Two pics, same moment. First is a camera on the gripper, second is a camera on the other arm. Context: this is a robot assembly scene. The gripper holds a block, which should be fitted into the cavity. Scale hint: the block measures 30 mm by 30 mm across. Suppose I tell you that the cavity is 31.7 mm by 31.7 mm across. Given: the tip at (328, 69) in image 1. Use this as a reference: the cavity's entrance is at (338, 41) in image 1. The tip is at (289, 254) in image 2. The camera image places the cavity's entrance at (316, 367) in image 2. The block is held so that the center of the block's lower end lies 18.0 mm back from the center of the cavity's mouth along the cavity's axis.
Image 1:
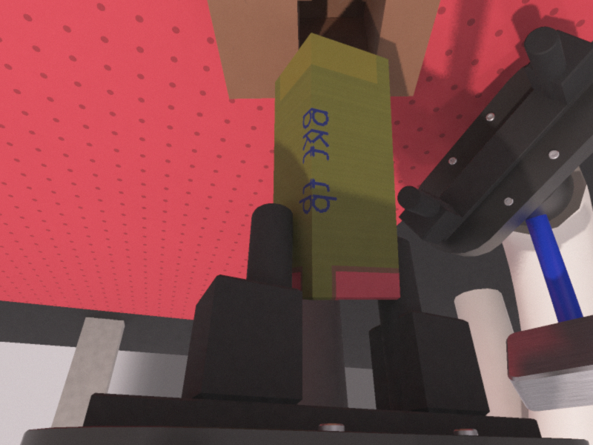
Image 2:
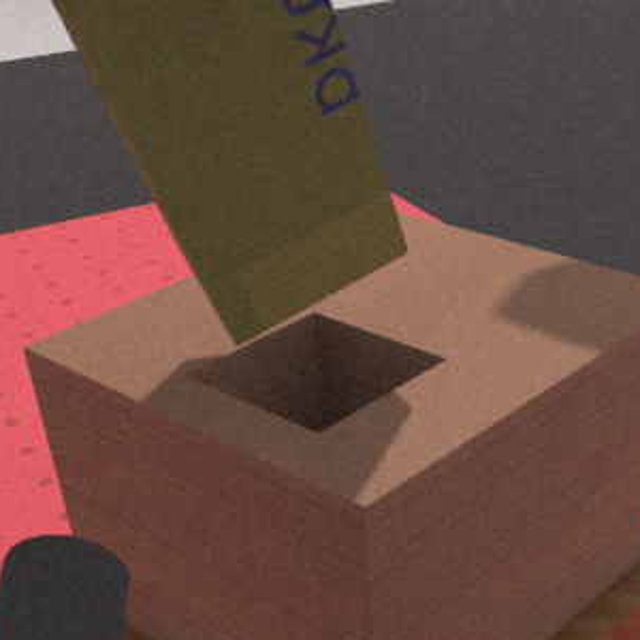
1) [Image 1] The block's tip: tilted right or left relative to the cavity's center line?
Right
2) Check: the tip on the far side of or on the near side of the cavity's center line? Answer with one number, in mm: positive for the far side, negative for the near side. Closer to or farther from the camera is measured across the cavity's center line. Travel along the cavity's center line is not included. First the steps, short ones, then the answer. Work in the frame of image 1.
Image 1: tip at (328, 69), cavity at (338, 41)
Image 2: tip at (289, 254), cavity at (316, 367)
Let g be the gap along the axis, d the offset away from image 1's camera, and s the offset to the right in image 1
s ≈ -4.5 mm
In image 1 it looks 8.5 mm out along the axis: 0.53 g + 0.85 d + 0.02 s = 8.5
In image 2 it looks 17.8 mm out along the axis: 0.9 g - 0.34 d - 0.28 s = 17.8
Solving: g = 18.0 mm, d = -1.1 mm
Final answer: -1.1
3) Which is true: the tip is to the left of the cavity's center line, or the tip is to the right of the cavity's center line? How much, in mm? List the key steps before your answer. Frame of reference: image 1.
Tip at (328, 69), cavity at (338, 41)
Gap along the axis ≈ 18.0 mm
Pushed straight in, it lands at (327, 40)
Its miss has a component of 11.6 px left
Scale that way ≈ 2.58 px/mm
Offset = 11.6 / 2.58 = 4.5 mm
Final answer: Left, 4.5 mm
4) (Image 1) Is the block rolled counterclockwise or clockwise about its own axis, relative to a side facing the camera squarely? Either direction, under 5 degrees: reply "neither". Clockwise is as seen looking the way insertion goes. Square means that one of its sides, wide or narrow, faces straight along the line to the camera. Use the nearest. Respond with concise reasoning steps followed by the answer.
Across its tip, its midline runs from (293, 58) to (361, 79)
Square to the camera, that would run from (289, 71) to (368, 67)
So it's rolled about 30° clockwise
Final answer: Clockwise
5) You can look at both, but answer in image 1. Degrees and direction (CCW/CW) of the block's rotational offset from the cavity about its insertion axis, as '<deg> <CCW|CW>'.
27 CW
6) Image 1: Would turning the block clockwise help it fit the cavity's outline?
No.
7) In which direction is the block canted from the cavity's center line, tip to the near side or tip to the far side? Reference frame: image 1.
Near side
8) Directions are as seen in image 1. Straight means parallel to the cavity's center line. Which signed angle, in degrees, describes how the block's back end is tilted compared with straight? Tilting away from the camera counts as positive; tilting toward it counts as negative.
+21°
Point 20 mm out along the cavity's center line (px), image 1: (341, 74)
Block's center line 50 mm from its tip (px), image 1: (330, 202)
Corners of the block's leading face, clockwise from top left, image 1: (312, 32), (385, 58), (341, 97), (277, 79)
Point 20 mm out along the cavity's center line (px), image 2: (306, 249)
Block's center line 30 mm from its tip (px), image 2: (216, 78)
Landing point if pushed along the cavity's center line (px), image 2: (299, 358)
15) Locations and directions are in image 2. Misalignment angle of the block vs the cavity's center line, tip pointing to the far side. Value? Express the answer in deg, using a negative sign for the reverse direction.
+15
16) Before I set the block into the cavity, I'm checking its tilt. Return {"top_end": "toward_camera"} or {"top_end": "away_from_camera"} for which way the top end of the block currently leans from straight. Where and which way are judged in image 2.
{"top_end": "toward_camera"}
